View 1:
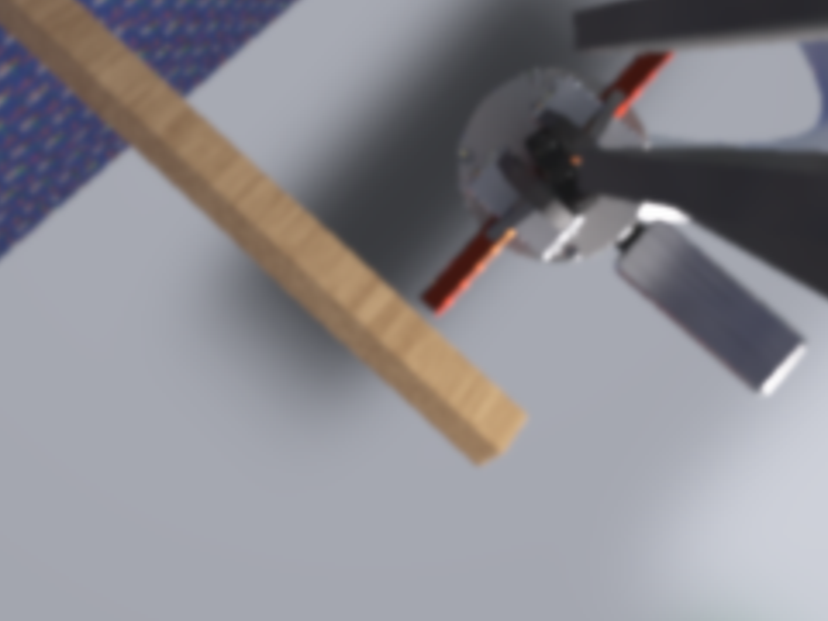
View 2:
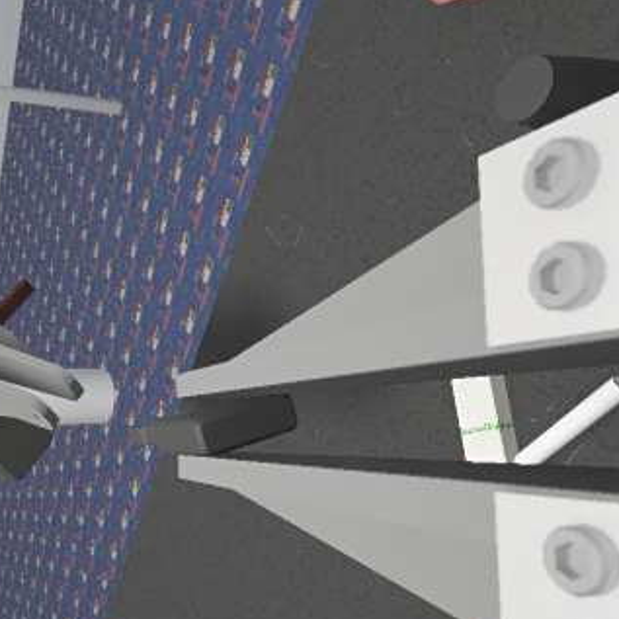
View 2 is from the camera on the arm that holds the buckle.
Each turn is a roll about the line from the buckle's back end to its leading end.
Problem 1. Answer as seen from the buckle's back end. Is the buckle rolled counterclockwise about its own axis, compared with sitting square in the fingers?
Yes
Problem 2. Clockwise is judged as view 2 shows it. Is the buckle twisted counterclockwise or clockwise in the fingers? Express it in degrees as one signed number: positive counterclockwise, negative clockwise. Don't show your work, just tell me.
14.9
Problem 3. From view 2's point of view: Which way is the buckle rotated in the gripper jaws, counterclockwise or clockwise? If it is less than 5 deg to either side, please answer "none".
Counterclockwise
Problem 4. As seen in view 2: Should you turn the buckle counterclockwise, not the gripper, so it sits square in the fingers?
No
